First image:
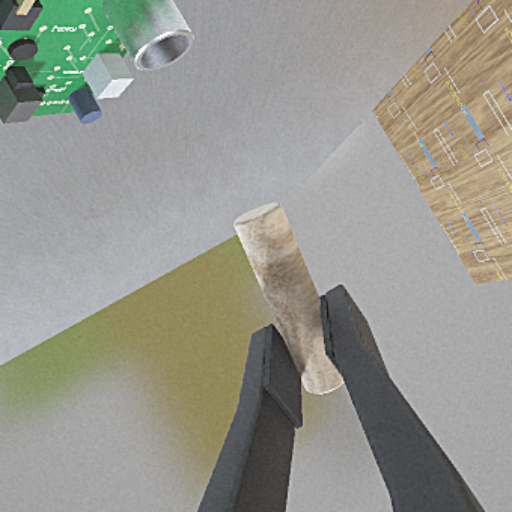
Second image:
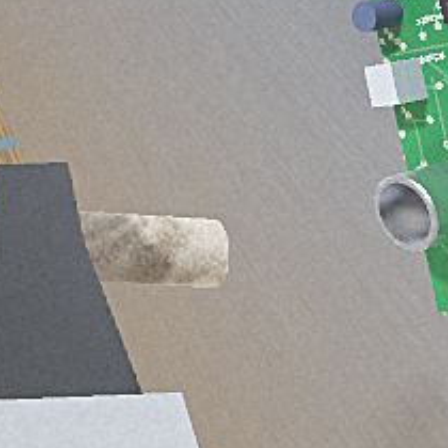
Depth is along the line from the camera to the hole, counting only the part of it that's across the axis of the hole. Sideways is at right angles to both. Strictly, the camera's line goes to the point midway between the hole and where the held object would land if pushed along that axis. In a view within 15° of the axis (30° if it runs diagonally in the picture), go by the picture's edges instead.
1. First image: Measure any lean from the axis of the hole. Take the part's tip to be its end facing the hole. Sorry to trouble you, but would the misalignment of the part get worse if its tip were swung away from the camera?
No
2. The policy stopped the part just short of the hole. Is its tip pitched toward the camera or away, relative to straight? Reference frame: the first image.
Its tip is pitched toward the camera.
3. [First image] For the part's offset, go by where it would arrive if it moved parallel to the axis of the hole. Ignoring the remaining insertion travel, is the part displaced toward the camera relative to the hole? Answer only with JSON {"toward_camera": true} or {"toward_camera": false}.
{"toward_camera": false}
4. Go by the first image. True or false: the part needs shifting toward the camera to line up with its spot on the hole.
True
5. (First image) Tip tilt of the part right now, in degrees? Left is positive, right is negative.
-7°
